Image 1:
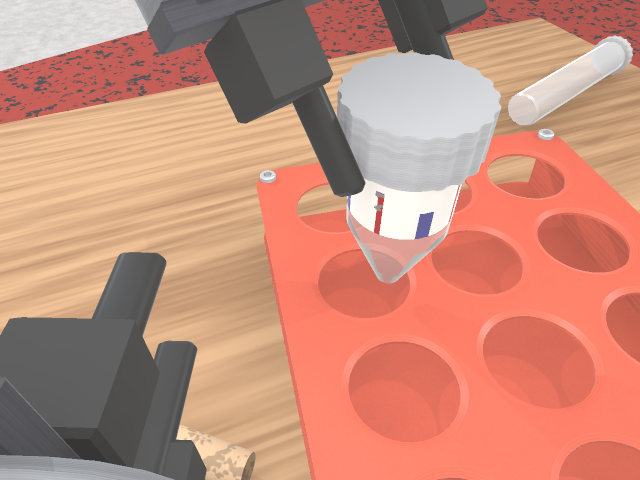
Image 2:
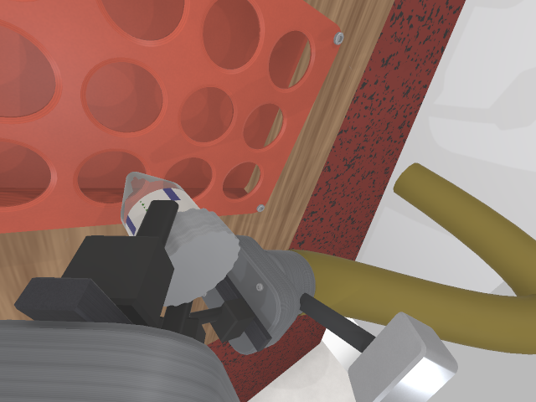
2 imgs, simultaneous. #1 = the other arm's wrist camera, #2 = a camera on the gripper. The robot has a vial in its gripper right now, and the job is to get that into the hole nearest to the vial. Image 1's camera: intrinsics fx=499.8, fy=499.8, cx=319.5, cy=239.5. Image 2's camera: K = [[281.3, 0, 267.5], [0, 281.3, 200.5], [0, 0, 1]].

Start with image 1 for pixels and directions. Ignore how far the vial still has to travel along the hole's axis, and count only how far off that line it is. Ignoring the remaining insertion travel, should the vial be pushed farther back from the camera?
Yes.
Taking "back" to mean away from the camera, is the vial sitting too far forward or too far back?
too far forward
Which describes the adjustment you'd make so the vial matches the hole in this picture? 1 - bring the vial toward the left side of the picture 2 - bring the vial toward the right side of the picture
1
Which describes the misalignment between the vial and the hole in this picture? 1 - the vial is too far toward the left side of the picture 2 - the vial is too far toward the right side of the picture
2
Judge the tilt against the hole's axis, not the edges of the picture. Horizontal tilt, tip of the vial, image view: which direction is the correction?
Right
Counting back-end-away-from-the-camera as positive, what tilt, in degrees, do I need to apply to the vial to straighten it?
3 degrees
